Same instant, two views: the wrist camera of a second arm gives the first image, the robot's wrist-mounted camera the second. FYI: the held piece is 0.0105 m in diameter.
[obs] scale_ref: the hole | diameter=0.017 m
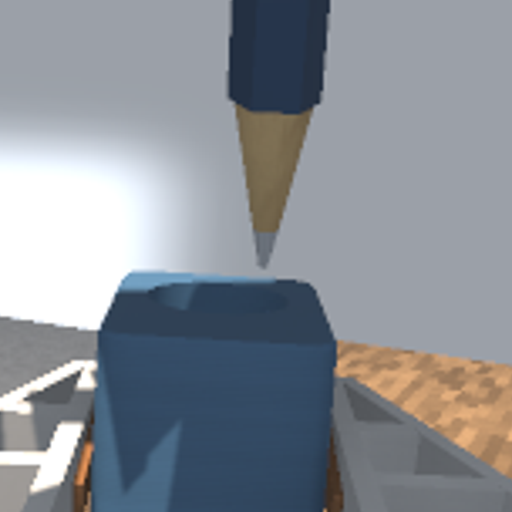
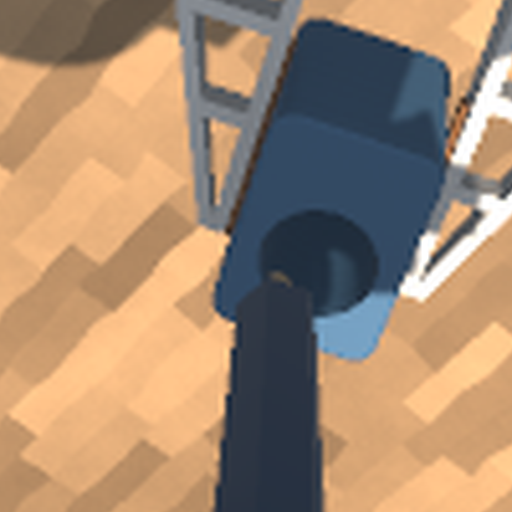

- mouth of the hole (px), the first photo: [218, 297]
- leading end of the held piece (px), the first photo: [263, 266]
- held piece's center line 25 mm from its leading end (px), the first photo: [276, 62]
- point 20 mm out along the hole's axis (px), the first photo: [229, 128]
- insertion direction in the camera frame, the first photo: [-0.07, 0.98, 0.17]
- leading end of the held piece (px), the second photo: [277, 273]
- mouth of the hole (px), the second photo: [318, 264]
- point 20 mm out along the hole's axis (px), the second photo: [304, 339]
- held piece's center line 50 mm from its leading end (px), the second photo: [274, 391]
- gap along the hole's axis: 3.7 mm
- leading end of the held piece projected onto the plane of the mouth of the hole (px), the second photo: [280, 260]
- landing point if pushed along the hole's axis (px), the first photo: [260, 297]

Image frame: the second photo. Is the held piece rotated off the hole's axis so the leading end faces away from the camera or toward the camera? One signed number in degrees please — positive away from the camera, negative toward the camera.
15

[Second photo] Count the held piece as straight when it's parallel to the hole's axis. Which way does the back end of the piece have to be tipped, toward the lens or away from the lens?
Away from the lens
